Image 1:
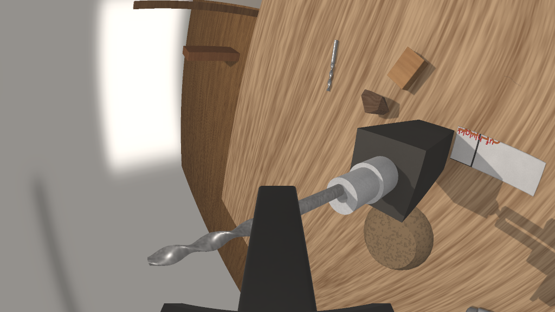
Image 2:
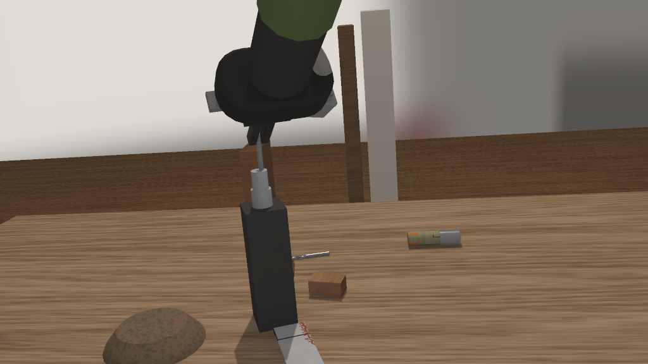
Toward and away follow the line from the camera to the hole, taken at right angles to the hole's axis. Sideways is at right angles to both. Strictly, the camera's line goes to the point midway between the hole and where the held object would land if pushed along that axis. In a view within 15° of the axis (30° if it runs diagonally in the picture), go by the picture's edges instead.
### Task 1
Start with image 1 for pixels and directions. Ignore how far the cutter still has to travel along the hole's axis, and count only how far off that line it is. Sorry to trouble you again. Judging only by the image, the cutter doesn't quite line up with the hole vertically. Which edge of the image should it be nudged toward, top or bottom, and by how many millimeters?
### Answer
Bottom, 2.6 mm

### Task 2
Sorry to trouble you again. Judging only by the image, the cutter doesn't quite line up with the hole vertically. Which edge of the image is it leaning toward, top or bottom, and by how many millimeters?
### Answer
Top, 2.6 mm

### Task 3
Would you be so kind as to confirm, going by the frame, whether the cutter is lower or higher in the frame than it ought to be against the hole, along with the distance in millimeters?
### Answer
Higher, 2.6 mm
